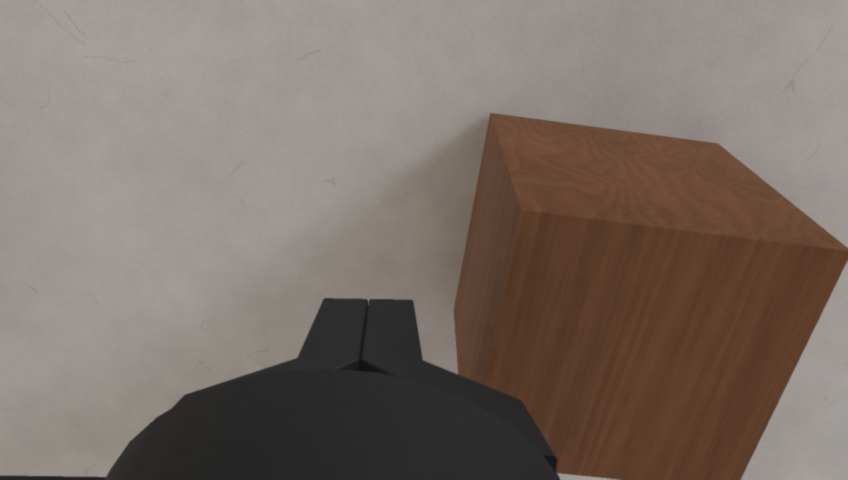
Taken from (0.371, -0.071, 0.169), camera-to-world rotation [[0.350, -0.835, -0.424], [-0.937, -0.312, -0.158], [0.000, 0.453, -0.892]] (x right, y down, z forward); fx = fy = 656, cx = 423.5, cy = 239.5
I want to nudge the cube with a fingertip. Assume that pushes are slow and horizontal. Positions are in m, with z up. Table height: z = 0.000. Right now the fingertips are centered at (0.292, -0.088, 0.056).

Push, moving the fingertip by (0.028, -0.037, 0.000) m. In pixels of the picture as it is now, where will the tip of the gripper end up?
(589, 280)

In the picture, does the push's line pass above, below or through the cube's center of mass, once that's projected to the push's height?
Above it

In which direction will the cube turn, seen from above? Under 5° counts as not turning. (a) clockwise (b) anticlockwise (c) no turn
a
